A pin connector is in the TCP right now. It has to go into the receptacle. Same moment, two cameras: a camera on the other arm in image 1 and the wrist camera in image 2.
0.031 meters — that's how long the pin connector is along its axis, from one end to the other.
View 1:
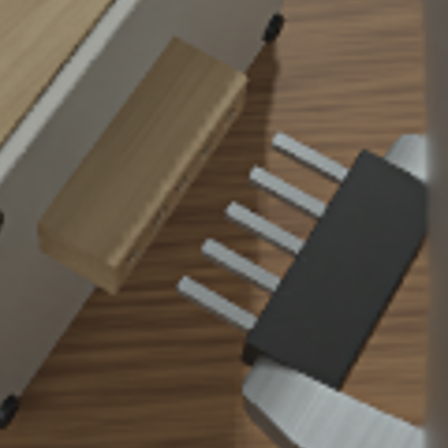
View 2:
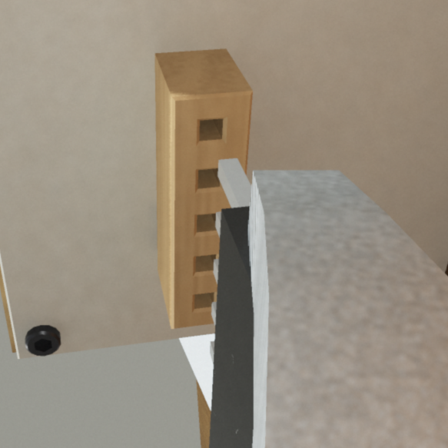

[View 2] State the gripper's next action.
It's lined up and straight, so slide it straight in.
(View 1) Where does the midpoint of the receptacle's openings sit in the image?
(183, 183)
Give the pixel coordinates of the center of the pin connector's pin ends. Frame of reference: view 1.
(228, 210)
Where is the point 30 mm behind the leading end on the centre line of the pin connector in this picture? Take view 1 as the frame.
(385, 298)
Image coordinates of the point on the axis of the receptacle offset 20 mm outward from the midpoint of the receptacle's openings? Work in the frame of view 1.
(285, 241)
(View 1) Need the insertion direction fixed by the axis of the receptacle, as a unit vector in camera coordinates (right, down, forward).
[-0.85, -0.45, 0.27]
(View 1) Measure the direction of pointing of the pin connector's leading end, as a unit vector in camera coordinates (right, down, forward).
[-0.85, -0.44, 0.27]
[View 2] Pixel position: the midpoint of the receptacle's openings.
(208, 224)
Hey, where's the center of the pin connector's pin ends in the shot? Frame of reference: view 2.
(222, 265)
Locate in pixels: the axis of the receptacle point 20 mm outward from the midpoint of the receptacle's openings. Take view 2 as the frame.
(242, 321)
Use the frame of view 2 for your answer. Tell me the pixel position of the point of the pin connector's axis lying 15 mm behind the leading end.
(251, 346)
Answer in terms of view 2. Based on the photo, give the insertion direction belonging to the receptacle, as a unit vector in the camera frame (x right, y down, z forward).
[-0.17, -0.53, 0.83]
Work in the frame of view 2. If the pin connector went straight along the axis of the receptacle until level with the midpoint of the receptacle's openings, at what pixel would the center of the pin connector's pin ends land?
(207, 225)
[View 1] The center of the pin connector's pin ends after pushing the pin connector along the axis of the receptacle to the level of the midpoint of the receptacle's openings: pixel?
(182, 184)
